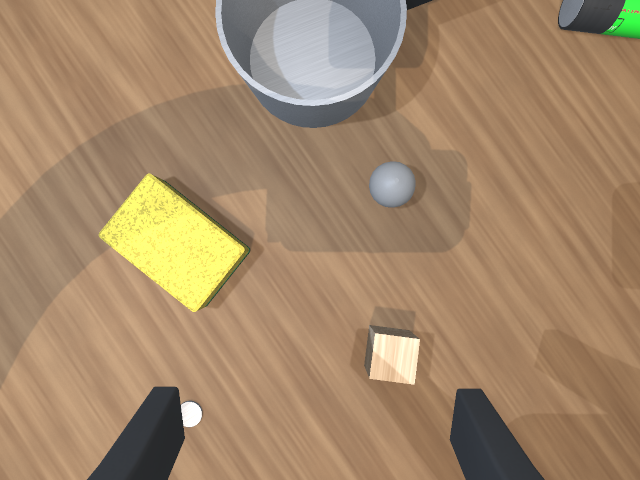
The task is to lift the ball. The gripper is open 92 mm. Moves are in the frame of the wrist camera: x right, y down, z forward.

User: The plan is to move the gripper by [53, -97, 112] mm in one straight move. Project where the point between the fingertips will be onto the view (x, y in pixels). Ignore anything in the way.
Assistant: [403, 181]

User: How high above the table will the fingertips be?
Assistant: 46 mm

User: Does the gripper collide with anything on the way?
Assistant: No

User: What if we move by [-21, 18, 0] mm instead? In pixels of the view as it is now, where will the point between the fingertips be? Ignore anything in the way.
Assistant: [256, 467]

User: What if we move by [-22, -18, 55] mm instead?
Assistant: [272, 326]

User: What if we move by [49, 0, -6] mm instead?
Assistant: [467, 423]
